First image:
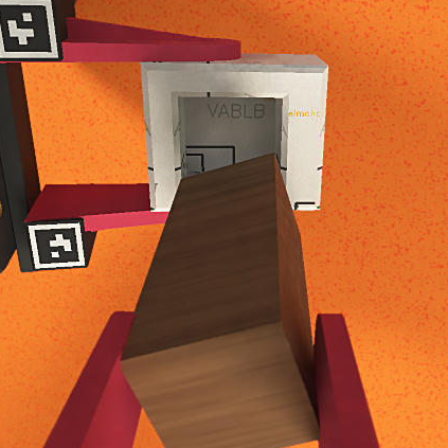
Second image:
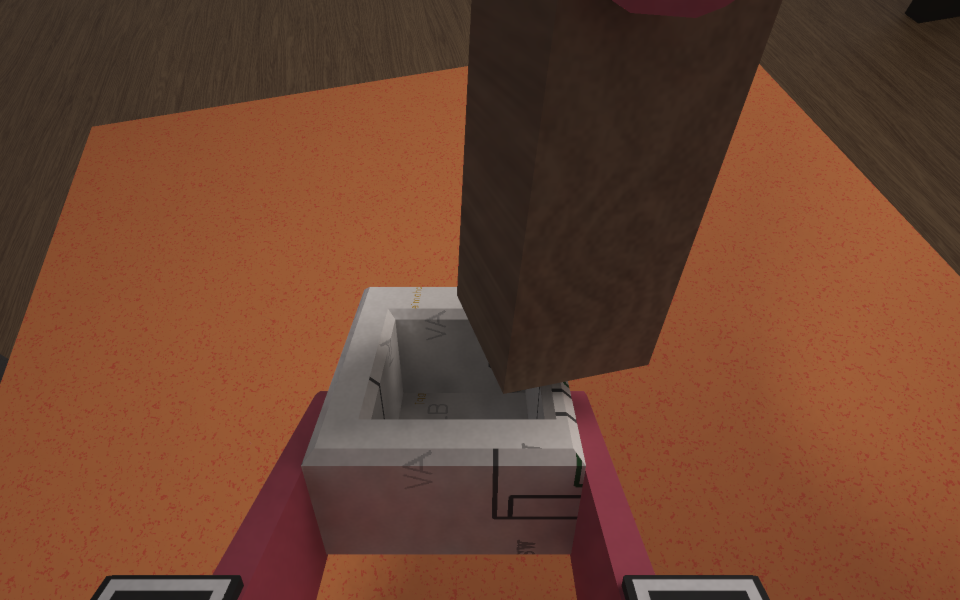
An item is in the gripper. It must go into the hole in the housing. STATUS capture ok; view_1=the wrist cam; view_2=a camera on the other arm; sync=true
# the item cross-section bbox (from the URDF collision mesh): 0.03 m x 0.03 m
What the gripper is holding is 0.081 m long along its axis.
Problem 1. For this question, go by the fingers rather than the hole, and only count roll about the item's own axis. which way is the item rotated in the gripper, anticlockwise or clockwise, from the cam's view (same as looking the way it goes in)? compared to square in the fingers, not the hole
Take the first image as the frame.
anticlockwise
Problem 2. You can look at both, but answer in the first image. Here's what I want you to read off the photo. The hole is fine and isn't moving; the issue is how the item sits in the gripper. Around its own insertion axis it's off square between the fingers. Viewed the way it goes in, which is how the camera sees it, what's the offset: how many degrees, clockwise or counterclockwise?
18.1 degrees counterclockwise
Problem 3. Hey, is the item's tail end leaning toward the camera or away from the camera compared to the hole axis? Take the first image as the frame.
Away
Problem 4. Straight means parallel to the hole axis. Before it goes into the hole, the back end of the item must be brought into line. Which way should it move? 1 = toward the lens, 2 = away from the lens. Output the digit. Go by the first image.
1
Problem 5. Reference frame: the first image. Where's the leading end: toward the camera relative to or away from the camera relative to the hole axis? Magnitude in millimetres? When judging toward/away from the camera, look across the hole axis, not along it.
17.9 mm away
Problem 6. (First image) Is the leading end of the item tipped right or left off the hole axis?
Right
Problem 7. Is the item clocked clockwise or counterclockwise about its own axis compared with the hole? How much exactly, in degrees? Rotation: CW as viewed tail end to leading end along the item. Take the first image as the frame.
18.1° counterclockwise
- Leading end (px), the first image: [242, 207]
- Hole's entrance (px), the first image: [231, 149]
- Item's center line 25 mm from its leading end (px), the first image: [239, 248]
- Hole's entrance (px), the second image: [460, 356]
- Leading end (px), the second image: [546, 328]
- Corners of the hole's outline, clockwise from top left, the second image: [394, 313], [530, 313], [545, 412], [370, 412]
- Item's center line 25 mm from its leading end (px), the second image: [566, 220]
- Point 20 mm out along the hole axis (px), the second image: [458, 272]
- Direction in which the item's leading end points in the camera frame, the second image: [-0.07, 0.80, 0.60]
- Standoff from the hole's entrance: 4.7 mm
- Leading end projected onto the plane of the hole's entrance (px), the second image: [544, 346]
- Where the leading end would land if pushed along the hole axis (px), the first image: [242, 202]
